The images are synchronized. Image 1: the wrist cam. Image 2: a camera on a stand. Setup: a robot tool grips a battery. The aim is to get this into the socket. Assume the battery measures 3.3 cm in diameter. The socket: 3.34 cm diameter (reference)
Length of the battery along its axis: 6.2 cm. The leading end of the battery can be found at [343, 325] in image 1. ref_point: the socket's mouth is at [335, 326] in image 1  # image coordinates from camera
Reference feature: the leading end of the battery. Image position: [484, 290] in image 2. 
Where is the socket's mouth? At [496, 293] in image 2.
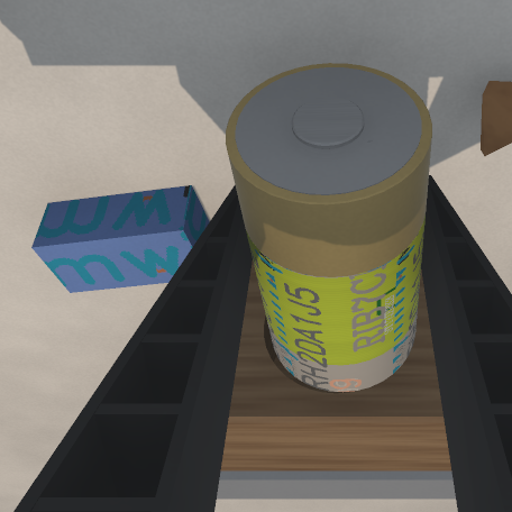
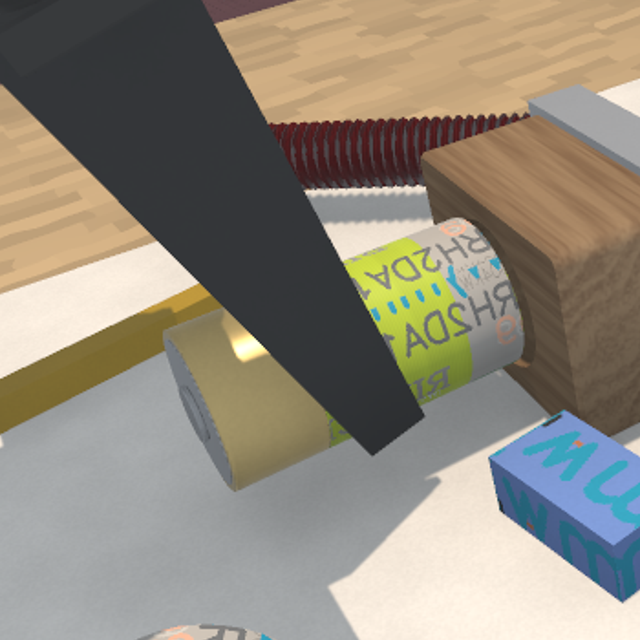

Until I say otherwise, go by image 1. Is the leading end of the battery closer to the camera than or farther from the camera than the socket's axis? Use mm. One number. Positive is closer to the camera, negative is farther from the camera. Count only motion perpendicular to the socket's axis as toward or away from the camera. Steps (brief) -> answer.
Image 1: tip at [343, 325], socket at [335, 326]
Image 2: tip at [484, 290], socket at [496, 293]
Let g be the gap along the axis, d the offset away from image 1's camera, and s the offset to the right in image 1
s ≈ 1.6 mm
In image 1 it looks 0.1 mm out along the axis: 0.52 g + 0.86 d - 0.01 s = 0.1
In image 2 it looks 2.1 mm out along the axis: 0.95 g + 0.16 d + 0.26 s = 2.1
Solving: g = 1.9 mm, d = -1.0 mm
Answer: +1.0
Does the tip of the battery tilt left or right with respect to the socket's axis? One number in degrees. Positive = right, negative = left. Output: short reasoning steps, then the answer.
Tip at [343, 325]
50 mm back along its center line: [331, 173]
If it were straight, that would be at [345, 172]
The difference has a component of 13.6 px left
At about 5.83 px/mm, that's 13.6 / 5.83 = 2.3 mm
Its tail end leans asin(2.3 / 50) = 3° that way, so its tip points right
Answer: +3
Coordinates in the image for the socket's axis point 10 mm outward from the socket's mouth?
[335, 302]
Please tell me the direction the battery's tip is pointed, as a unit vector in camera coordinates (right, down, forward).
[0.05, 0.64, 0.76]
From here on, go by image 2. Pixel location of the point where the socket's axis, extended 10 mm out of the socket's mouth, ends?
[453, 311]
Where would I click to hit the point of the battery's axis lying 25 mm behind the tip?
[375, 336]
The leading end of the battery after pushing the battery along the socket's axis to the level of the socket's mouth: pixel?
[492, 286]
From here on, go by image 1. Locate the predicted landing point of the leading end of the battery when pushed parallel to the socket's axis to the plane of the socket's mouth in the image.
[343, 330]
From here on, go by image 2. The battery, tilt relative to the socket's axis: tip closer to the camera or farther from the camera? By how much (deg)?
2° farther
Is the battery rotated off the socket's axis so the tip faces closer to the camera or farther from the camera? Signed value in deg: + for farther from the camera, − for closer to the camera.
+2
